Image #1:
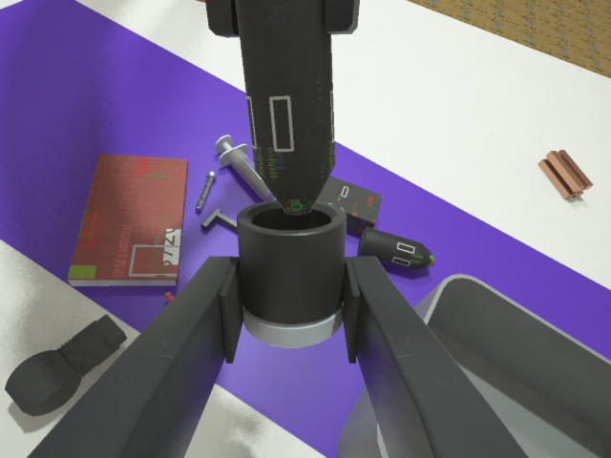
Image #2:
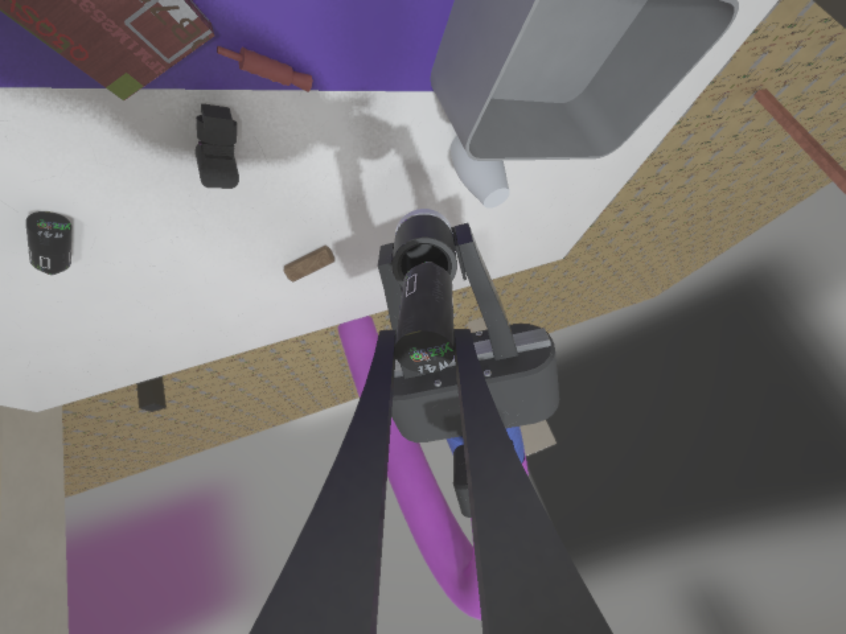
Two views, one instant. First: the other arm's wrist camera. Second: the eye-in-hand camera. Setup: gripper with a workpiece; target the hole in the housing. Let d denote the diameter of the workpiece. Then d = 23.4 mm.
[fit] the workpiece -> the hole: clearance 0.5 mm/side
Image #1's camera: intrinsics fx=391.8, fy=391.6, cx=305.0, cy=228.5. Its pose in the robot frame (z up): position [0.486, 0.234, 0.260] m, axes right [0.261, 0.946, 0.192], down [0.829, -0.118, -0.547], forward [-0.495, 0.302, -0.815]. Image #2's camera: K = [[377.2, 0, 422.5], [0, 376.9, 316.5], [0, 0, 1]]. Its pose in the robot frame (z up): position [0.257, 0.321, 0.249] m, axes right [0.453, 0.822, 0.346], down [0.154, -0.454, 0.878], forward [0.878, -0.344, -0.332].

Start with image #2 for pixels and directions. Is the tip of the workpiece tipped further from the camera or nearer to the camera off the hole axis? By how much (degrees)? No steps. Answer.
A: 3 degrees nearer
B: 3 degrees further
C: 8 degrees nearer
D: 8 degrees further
A
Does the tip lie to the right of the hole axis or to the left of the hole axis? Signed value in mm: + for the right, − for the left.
2.0
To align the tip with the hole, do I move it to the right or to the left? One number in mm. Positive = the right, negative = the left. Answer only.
-2.0
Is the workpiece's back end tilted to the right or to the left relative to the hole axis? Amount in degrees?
left, 3 degrees
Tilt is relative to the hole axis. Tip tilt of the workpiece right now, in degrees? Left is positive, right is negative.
-3°
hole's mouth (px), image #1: (291,214)
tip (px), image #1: (298,210)
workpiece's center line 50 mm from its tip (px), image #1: (284,26)
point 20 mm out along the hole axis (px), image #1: (290,148)
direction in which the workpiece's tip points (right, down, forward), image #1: [0.06, 0.92, 0.39]
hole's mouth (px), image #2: (424,267)
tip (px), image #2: (428,268)
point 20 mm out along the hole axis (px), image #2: (425,289)
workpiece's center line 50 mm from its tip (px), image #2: (425,336)
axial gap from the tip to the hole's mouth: 1.2 mm
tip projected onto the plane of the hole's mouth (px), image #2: (428,267)
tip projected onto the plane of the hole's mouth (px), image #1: (298,214)
